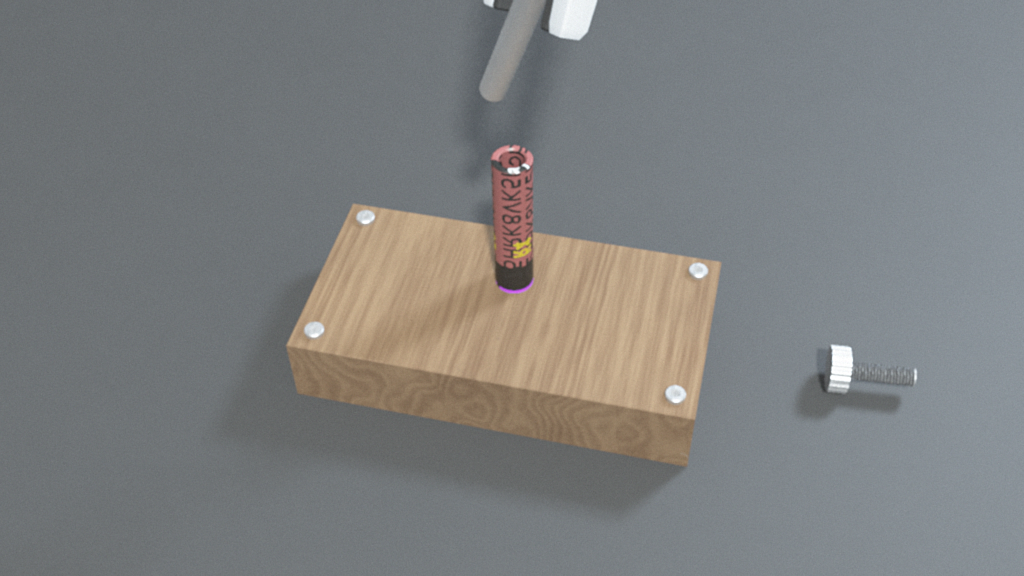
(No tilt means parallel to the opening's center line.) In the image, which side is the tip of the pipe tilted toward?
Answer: Left
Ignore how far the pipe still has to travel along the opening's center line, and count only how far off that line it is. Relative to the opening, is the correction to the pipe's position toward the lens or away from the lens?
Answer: Toward the lens
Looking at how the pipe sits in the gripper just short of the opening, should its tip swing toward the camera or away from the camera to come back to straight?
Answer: Its tip should swing 21° toward the camera.
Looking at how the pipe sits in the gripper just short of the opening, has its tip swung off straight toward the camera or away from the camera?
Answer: Its tip has swung 21° away from the camera.
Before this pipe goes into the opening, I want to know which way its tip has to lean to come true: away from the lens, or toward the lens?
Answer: Toward the lens
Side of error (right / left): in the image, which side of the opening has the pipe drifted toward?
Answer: Left
